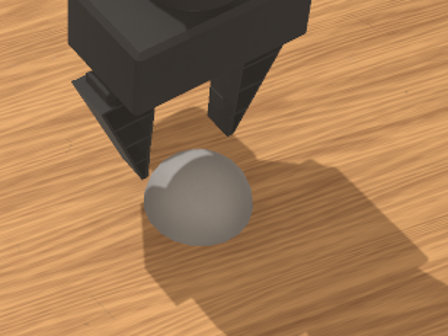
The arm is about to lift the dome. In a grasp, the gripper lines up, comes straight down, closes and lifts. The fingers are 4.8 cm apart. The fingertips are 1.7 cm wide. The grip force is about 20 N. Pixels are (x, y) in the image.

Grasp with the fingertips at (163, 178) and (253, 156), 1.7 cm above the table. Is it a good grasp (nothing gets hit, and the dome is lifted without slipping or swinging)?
No.
